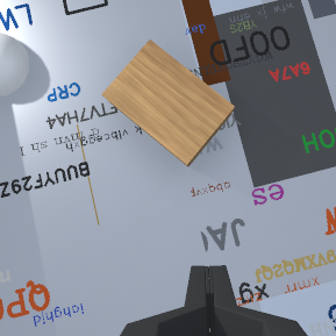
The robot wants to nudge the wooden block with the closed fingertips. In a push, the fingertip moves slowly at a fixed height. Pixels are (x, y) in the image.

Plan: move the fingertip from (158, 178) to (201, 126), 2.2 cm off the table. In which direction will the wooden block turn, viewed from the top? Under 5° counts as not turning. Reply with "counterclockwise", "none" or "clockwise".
counterclockwise
